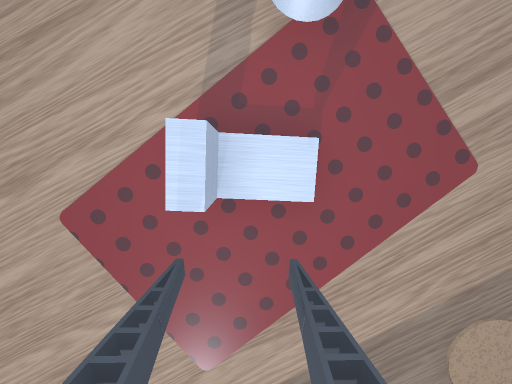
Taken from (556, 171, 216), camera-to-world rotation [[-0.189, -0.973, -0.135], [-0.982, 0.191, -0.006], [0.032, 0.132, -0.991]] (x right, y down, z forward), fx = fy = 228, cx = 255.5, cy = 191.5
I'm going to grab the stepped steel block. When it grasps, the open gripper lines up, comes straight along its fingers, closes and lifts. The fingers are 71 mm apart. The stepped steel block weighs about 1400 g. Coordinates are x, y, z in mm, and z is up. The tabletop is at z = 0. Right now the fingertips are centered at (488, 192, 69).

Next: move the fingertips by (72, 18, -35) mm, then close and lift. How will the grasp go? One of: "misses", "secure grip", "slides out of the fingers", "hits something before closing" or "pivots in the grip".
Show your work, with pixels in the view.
Open fingertips: (152, 165) and (243, 166)
Their height above the table: 34 mm
Way in: clear.
The fingers overlap it by 43 mm from their tips.
Width at the pads: 25 mm
Once gripped, the pads press on it head-on.
Weight: about 1400 g
Center of mass: (230, 166)
The pads can hold that.
Answer: secure grip

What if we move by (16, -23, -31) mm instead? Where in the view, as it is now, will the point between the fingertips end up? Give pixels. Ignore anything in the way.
(263, 225)

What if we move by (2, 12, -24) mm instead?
(222, 253)

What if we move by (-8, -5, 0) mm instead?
(246, 275)

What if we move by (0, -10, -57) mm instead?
(250, 236)

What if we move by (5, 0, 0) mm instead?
(235, 259)

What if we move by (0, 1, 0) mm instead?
(235, 267)

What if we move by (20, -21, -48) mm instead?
(258, 216)
